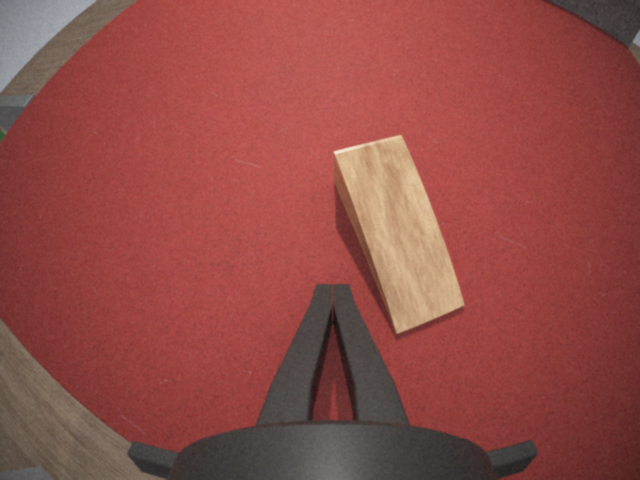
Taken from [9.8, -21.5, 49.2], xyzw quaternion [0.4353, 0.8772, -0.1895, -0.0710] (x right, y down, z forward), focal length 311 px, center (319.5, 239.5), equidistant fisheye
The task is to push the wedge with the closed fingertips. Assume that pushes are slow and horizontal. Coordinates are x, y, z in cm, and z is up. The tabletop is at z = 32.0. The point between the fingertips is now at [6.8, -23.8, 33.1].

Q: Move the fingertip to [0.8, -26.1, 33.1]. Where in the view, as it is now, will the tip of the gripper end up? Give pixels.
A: [361, 193]

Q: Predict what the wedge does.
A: It slides, and turns clockwise by about 15° (seen from above).

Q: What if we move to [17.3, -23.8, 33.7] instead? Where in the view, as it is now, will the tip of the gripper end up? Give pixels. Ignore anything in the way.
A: [206, 444]

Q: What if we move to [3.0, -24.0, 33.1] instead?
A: [370, 239]

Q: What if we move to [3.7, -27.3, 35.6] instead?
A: [314, 196]
